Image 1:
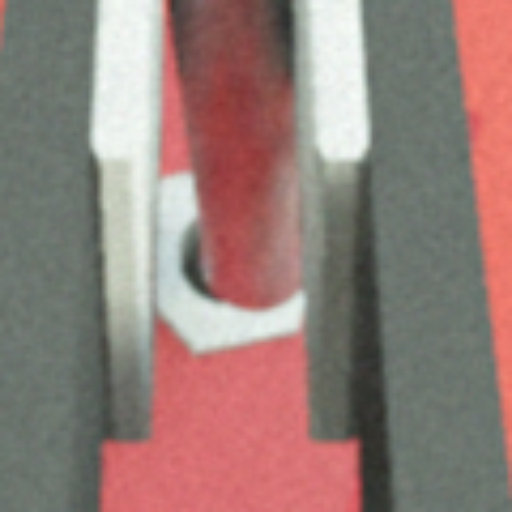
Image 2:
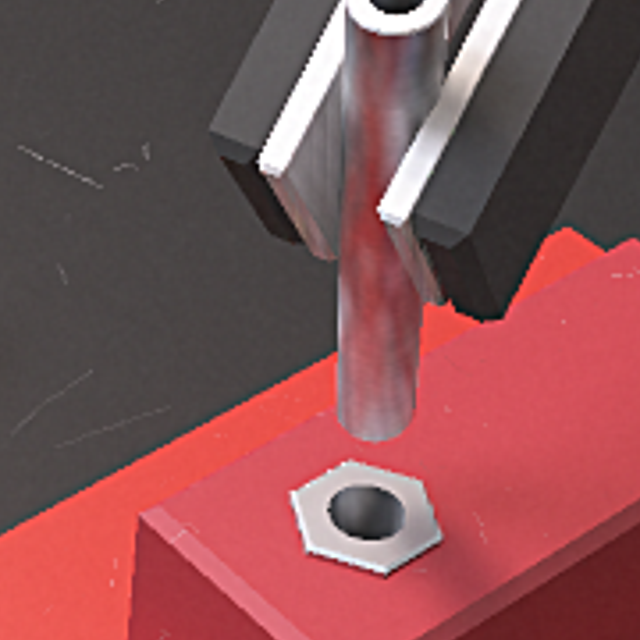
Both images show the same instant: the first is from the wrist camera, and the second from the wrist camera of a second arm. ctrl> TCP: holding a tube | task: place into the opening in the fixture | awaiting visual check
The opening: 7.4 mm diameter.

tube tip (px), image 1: (256, 263)
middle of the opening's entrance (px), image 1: (228, 254)
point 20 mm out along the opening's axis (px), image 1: (228, 215)
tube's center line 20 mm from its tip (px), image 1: (242, 119)
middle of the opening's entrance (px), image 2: (366, 512)
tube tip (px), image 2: (375, 407)
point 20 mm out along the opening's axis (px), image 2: (398, 352)
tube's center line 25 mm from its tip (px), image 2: (383, 254)
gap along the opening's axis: 0.011 m
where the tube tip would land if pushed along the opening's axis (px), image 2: (359, 492)
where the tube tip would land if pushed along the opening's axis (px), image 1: (255, 282)

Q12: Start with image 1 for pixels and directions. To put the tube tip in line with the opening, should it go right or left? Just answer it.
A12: left

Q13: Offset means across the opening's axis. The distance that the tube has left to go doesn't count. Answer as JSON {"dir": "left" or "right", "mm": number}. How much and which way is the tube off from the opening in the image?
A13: {"dir": "right", "mm": 2}

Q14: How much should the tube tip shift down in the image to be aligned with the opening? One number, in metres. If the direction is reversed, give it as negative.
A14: -0.002

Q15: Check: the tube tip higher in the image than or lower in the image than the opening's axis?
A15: lower

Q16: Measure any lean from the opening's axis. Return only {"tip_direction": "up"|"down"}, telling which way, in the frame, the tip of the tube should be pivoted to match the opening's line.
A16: {"tip_direction": "up"}

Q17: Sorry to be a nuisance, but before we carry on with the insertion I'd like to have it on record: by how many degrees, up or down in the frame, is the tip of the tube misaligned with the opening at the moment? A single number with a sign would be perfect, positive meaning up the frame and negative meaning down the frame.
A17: -19°

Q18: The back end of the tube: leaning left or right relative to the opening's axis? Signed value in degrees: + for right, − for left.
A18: -3

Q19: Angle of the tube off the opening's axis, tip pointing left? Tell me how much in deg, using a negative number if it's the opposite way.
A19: -3
